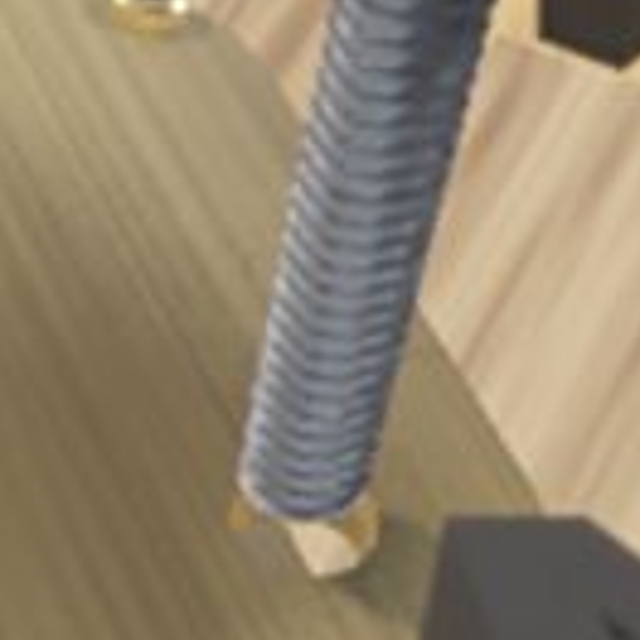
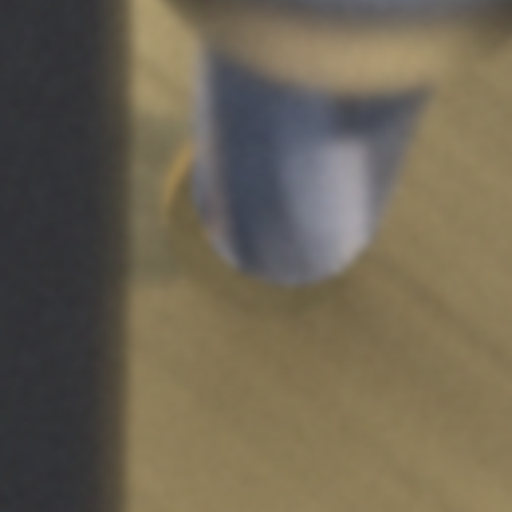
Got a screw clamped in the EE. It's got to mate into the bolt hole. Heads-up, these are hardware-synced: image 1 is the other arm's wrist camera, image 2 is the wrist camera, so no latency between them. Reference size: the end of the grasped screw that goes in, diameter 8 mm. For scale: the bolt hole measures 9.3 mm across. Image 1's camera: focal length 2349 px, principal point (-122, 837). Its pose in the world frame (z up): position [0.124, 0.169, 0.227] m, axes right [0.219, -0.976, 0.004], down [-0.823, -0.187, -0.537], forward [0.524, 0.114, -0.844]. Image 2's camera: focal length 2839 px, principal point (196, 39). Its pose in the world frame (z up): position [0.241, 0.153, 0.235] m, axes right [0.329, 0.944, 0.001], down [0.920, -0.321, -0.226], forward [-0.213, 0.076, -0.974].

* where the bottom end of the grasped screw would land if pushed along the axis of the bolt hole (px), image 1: (293, 514)
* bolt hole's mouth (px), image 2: (271, 209)
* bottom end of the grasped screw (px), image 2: (288, 192)
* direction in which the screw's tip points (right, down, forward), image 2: [0.00, 0.23, 0.97]
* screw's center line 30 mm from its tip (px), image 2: (322, 24)
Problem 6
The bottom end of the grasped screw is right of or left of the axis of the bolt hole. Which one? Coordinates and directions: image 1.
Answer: left
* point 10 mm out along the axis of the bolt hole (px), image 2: (278, 166)
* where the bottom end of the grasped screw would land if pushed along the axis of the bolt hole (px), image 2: (286, 205)
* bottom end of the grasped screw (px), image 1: (302, 480)
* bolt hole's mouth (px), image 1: (304, 517)
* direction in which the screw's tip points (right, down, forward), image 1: [0.00, 0.53, 0.84]
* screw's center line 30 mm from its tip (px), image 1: (393, 87)
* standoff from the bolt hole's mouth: 3 mm
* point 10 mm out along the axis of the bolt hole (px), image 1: (331, 407)
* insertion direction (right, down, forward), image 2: [0.00, 0.23, 0.97]
